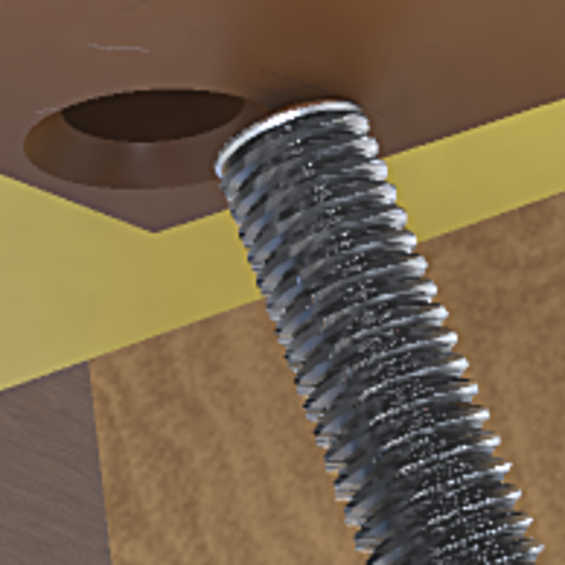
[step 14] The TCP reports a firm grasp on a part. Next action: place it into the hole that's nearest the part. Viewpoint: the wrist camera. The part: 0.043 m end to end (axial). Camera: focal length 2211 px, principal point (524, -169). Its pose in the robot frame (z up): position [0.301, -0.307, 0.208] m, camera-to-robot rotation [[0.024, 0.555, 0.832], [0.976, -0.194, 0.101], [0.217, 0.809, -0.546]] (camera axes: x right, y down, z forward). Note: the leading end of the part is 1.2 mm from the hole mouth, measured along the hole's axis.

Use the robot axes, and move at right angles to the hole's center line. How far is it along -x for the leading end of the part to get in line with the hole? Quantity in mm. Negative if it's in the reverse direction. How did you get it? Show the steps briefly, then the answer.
Move right ≈ -6.5 mm, along [0.11, 0.99, 0.09]
Move to the far side ≈ 2.3 mm, along [0.99, -0.11, -0.08]
x: -6.5 × 0.11 + 2.3 × 0.99 = 1.6 mm
Answer: -1.6

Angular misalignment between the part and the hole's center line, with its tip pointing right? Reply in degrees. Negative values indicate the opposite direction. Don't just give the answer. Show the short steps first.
Tip at (287, 135)
20 mm back along its center line: (439, 523)
If it were straight, that would be at (317, 554)
The difference has a component of 124.6 px right
At about 22.46 px/mm, that's 124.6 / 22.46 = 5.5 mm
Its tail end leans asin(5.5 / 20) = 16° that way, so its tip points left
Answer: -16

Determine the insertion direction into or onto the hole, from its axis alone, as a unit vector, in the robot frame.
[-0.07, 0.10, -0.99]

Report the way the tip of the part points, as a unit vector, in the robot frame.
[-0.09, -0.18, -0.98]

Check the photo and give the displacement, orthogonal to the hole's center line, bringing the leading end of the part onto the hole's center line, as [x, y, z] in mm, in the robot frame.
[1.5, -6.6, -0.8]

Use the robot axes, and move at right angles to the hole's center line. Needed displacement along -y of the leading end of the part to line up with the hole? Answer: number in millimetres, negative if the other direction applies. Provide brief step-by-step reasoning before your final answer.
Move right ≈ -6.5 mm, along [0.11, 0.99, 0.09]
Move to the far side ≈ 2.3 mm, along [0.99, -0.11, -0.08]
y: -6.5 × 0.99 + 2.3 × -0.11 = -6.7 mm
Answer: 6.7

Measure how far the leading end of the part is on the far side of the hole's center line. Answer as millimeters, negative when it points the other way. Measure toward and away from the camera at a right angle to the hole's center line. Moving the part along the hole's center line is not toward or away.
-2.3

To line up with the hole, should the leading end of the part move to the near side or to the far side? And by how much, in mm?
far side, 2.3 mm
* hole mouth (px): (155, 141)
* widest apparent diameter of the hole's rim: 186 px
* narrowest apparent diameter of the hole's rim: 70 px
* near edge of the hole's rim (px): (150, 105)
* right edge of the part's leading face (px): (361, 110)
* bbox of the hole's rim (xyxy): [61, 104, 247, 175]
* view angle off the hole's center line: 68 degrees
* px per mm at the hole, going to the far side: 7.8
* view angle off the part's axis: 69 degrees
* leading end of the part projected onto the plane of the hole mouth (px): (286, 114)
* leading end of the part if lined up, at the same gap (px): (156, 163)
